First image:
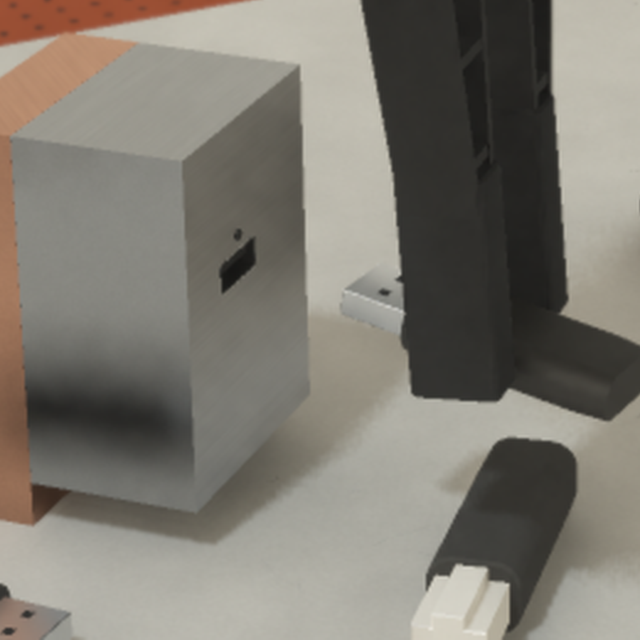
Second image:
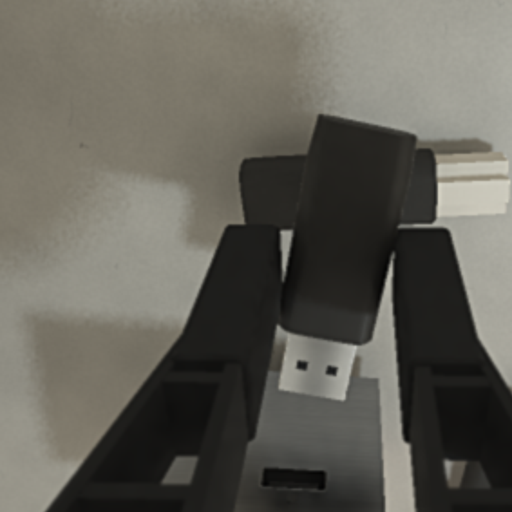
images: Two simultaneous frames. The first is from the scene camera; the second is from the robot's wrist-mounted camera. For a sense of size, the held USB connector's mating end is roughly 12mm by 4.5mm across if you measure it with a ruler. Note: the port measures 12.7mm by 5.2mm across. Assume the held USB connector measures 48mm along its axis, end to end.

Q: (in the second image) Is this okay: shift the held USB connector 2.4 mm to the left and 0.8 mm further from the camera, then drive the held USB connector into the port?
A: No. Swing the held USB connector's tail end 8° to the left and 7° nearer to the camera, pivoting on its leading end. Then make that move, and guide it straight in.

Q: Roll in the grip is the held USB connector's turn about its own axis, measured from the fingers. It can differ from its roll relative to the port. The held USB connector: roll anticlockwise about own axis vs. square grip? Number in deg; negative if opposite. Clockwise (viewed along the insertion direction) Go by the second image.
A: 1

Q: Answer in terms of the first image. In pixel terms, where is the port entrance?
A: (238, 265)

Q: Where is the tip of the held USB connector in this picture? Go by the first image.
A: (360, 287)

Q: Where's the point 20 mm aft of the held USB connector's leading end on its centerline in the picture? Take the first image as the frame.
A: (470, 327)

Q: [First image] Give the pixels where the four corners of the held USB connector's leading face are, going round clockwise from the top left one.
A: (342, 289), (381, 260), (378, 285), (339, 314)

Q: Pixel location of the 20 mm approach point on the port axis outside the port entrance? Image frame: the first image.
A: (352, 283)

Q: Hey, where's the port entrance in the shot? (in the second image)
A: (294, 478)

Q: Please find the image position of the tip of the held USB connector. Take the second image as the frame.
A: (311, 389)

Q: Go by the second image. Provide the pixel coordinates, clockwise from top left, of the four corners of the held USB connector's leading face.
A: (279, 378), (344, 389), (344, 402), (277, 390)

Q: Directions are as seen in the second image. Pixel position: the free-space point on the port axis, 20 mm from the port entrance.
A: (298, 397)

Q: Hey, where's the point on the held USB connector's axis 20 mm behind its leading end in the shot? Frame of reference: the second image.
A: (333, 288)

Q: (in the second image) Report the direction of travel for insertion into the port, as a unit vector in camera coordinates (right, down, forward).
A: [-0.08, 0.89, 0.45]

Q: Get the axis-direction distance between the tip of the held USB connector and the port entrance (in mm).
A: 22.5

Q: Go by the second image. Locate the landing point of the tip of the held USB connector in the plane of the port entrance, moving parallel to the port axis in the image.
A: (306, 482)

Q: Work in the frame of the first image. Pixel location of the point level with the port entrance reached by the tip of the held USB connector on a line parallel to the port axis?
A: (231, 267)
